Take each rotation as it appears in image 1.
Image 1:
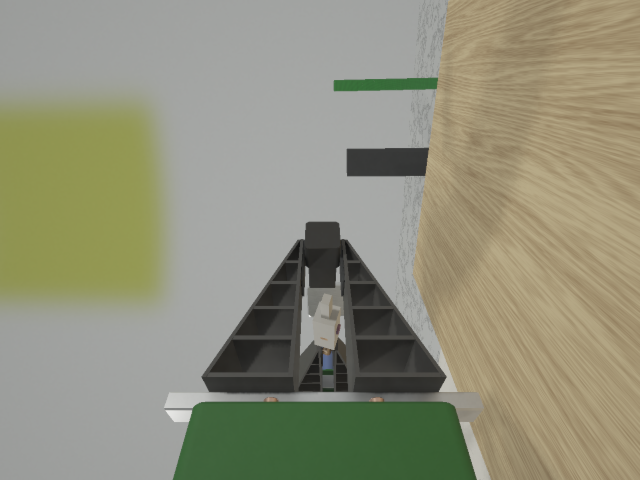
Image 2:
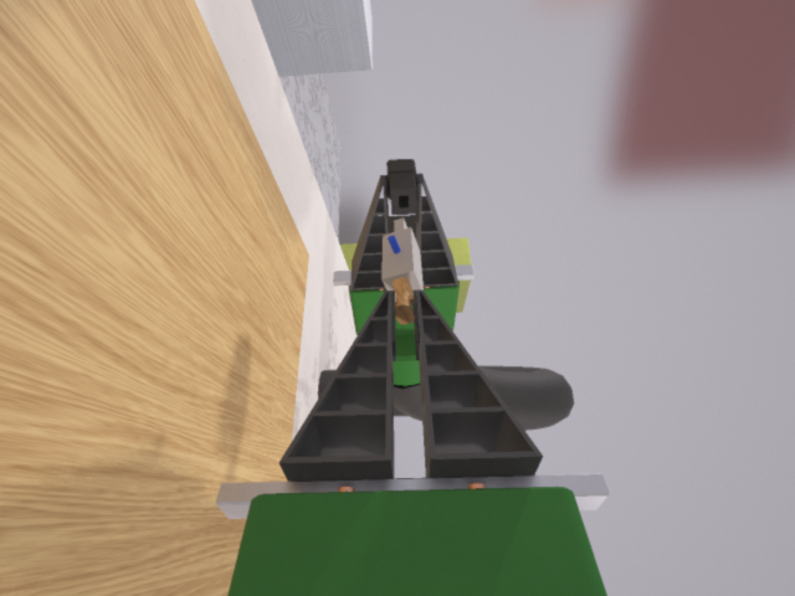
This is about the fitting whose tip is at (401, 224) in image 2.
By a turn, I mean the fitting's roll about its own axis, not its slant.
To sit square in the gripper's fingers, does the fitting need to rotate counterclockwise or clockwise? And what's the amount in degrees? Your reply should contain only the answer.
counterclockwise, 17.7°

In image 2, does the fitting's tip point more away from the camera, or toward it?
away
